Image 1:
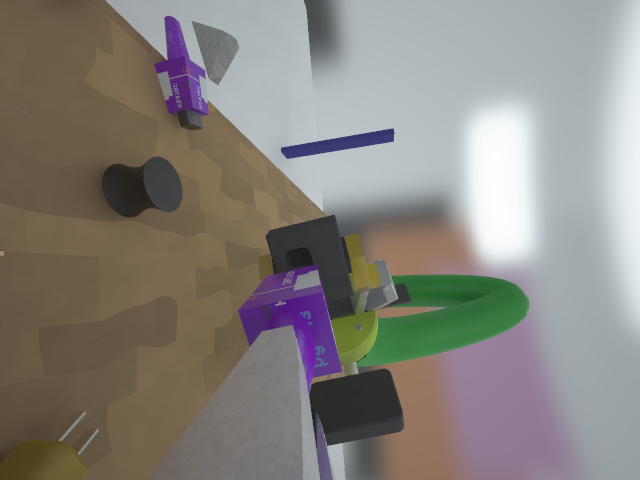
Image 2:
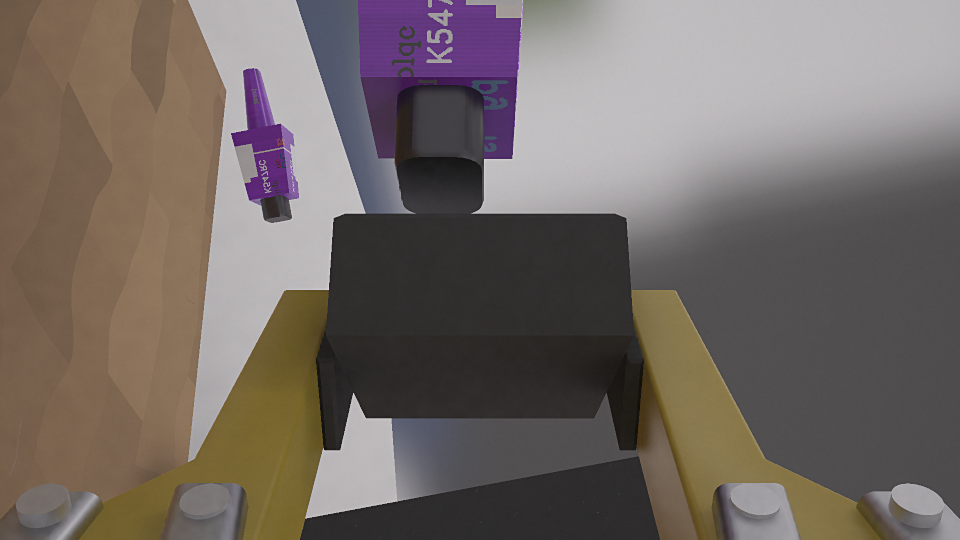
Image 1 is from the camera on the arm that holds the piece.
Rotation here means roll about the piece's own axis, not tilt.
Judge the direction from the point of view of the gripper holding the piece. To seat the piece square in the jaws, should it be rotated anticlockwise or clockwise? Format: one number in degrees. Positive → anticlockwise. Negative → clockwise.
0
